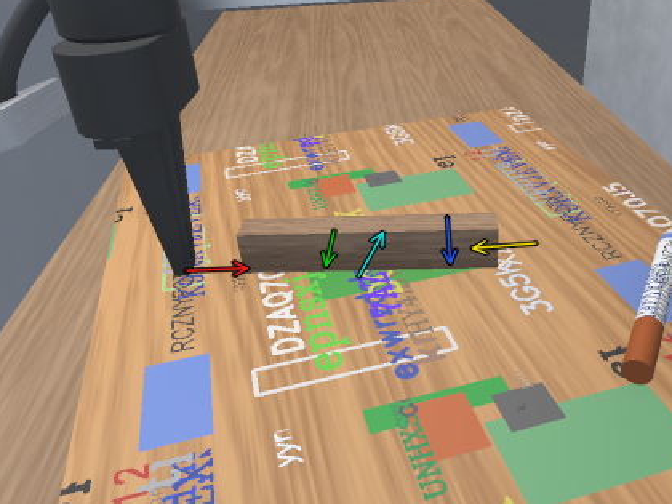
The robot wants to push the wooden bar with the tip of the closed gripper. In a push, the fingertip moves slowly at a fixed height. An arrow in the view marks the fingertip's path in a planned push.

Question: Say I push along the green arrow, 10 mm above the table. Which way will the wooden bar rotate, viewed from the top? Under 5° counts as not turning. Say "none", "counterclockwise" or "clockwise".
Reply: counterclockwise

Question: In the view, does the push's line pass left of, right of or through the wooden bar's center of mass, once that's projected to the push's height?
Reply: Left of it

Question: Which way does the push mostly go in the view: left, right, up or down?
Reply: down

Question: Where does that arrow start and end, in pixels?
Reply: From (334, 230) to (325, 265)
